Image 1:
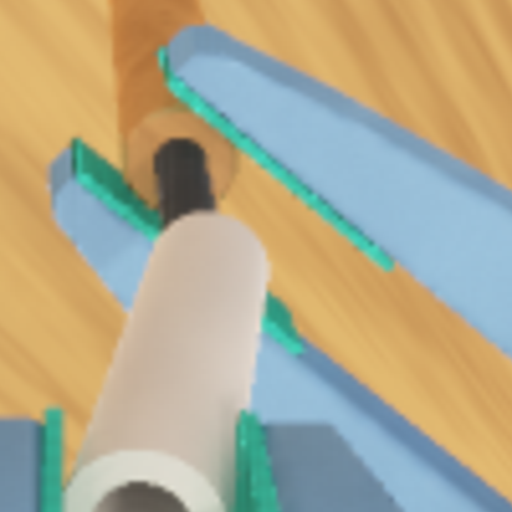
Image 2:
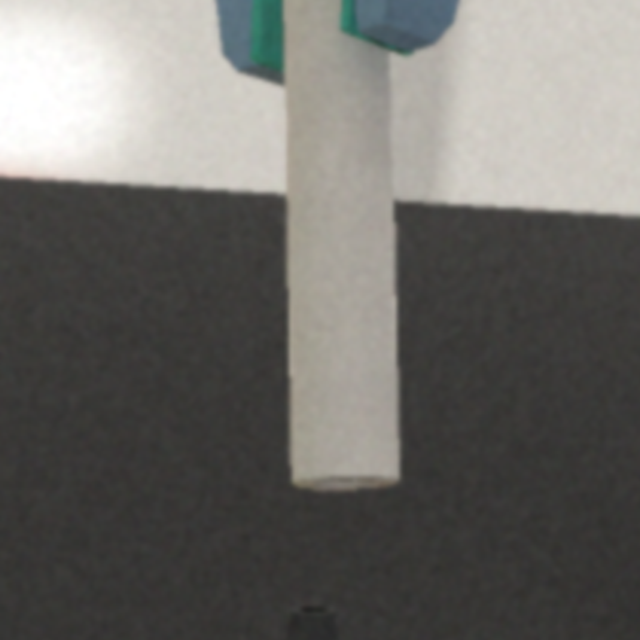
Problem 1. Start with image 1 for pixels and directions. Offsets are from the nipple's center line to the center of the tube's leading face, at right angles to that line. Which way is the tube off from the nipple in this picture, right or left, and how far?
Right, 1.0 mm
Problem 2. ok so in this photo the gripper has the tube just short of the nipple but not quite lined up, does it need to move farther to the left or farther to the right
farther to the left
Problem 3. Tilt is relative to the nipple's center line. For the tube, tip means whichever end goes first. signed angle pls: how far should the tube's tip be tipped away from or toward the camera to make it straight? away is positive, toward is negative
-8°
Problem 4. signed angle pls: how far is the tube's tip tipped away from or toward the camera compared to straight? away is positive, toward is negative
+8°
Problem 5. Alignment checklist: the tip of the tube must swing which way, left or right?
left
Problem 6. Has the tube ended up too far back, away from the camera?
No
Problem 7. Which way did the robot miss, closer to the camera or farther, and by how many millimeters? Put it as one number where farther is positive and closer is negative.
-4.1 mm
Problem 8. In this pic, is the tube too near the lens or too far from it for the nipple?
Too near
